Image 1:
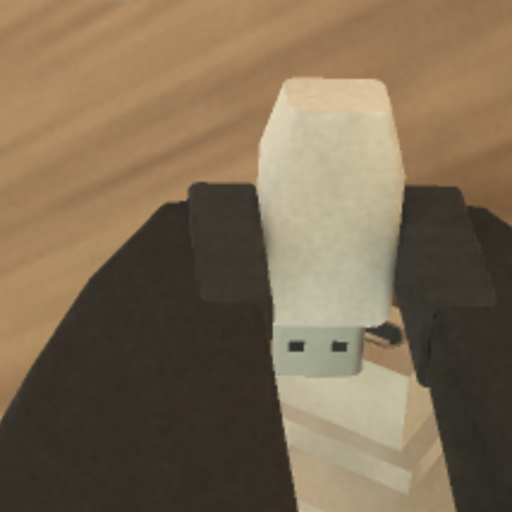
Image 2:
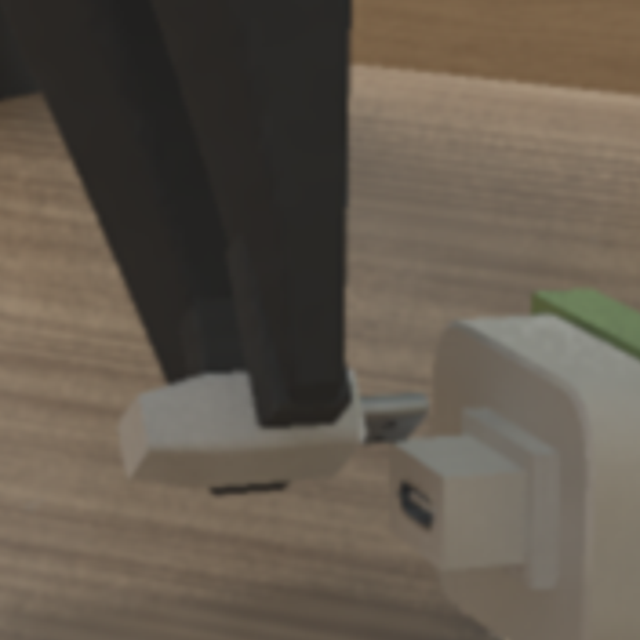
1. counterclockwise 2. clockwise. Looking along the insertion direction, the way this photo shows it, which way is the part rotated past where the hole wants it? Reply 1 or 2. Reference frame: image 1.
1
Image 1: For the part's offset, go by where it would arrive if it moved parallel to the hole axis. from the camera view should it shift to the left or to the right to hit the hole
to the right
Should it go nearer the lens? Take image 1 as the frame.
No
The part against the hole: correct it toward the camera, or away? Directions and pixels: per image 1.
away
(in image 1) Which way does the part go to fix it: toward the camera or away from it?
Away from the camera, 7.6 mm.
